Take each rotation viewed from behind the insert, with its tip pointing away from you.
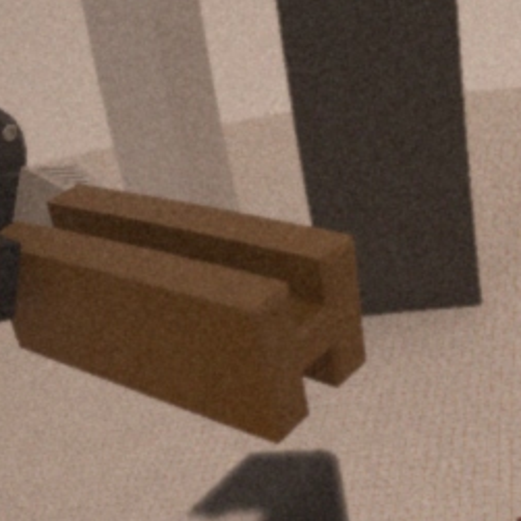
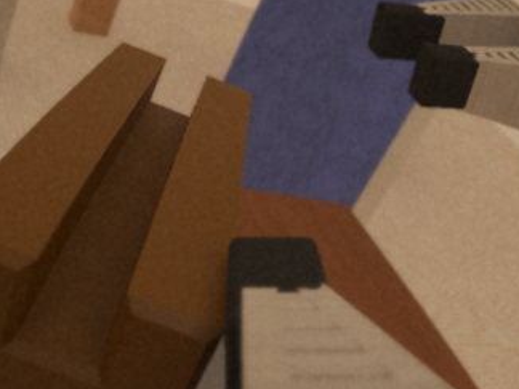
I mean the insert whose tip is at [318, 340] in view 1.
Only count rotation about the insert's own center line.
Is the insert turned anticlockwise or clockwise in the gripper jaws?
clockwise
